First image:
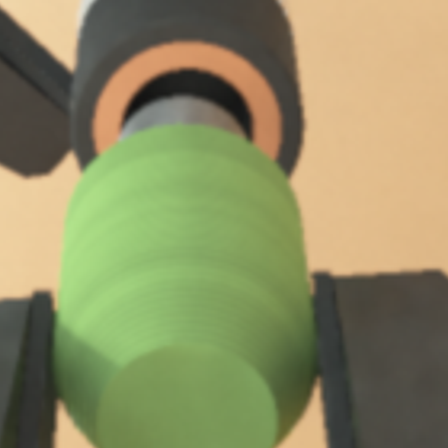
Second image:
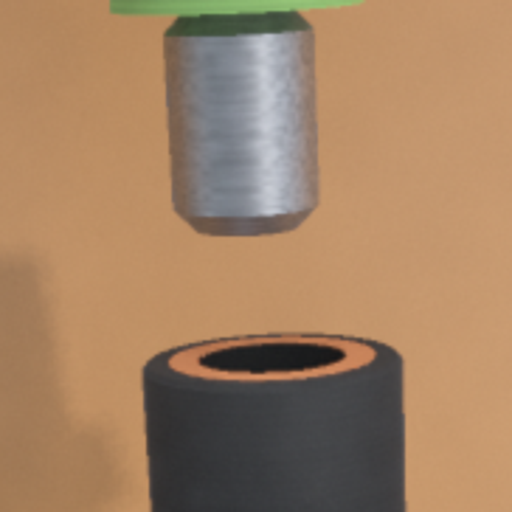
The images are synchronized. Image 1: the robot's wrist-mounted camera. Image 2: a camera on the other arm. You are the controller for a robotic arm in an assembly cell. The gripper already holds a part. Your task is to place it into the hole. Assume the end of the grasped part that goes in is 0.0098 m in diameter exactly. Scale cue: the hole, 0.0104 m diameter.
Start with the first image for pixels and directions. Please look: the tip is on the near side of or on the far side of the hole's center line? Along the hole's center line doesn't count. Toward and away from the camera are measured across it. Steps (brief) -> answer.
The first image: tip at (182, 152), hole at (187, 130)
The second image: tip at (247, 228), hole at (272, 358)
Let g be the gap along the axis, d the offset away from the first image's camera, and s the offset to the right in the first image
s ≈ -0.5 mm
In the first image it looks 1.6 mm out along the axis: 0.39 g + 0.92 d = 1.6
In the second image it looks 8.6 mm out along the axis: 0.98 g + 0.13 d + 0.15 s = 8.6
Solving: g = 9.1 mm, d = -2.1 mm
=> near side

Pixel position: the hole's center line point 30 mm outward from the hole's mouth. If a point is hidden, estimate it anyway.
(191, 309)

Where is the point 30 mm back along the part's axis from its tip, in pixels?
(185, 346)

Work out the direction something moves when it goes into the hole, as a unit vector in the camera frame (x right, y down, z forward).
[-0.02, -0.51, 0.86]

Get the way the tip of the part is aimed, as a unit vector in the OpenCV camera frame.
[-0.02, -0.51, 0.86]

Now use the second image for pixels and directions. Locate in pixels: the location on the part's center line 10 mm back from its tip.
(240, 72)

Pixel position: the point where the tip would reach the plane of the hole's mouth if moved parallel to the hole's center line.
(253, 364)

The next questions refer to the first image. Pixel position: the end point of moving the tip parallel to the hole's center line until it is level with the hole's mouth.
(181, 104)
